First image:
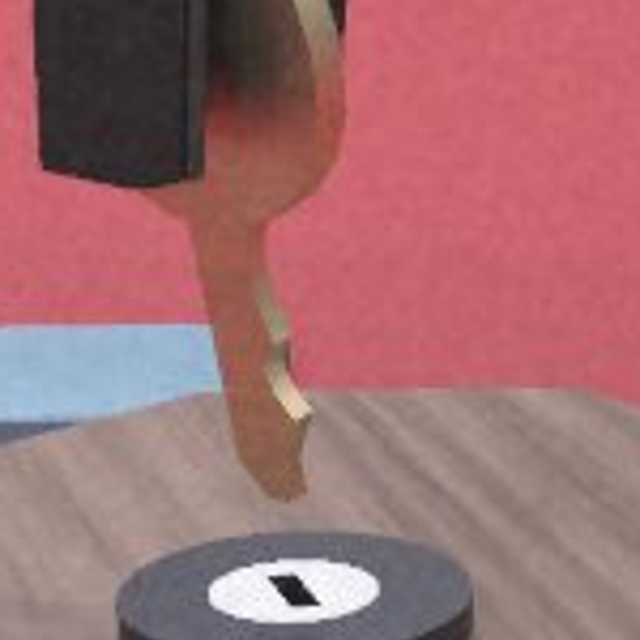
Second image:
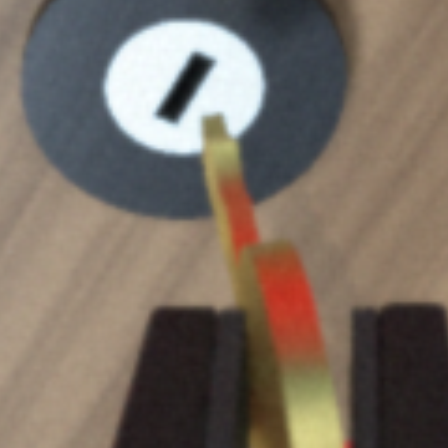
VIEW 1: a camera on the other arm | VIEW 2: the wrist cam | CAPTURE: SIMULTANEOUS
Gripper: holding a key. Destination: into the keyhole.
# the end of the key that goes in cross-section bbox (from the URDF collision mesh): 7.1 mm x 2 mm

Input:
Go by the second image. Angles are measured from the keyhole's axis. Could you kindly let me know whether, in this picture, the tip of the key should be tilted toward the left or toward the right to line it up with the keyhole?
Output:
The tip should be tilted toward the right.
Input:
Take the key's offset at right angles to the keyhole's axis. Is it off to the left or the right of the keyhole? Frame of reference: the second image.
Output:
right
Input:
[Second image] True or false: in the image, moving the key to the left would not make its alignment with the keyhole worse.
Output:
True
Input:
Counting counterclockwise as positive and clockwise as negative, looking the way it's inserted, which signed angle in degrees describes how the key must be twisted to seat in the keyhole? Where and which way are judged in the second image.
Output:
-31°
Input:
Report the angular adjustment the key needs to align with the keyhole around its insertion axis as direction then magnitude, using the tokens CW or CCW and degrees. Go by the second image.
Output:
CW 31
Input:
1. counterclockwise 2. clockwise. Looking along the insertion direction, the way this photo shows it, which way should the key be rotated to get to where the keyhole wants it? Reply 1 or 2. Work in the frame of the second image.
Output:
2
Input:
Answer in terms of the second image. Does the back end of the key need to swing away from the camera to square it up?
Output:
No
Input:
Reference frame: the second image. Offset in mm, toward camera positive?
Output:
2.3 mm
